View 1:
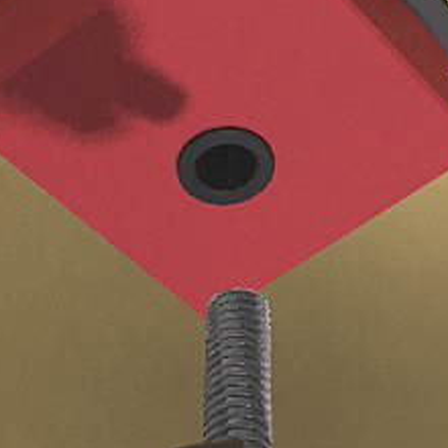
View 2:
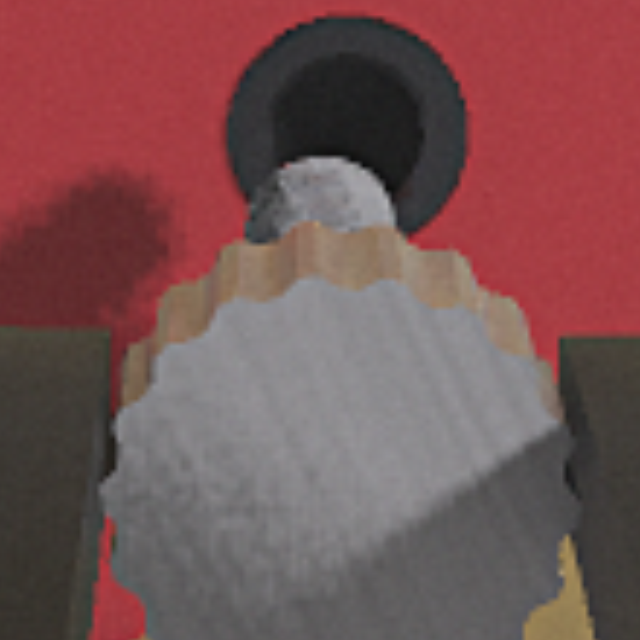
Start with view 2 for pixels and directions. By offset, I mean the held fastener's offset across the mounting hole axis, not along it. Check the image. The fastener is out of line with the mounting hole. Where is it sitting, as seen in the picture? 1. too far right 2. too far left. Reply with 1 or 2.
2
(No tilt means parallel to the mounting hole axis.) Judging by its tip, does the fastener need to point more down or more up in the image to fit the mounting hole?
down
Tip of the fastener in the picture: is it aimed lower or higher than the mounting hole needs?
higher
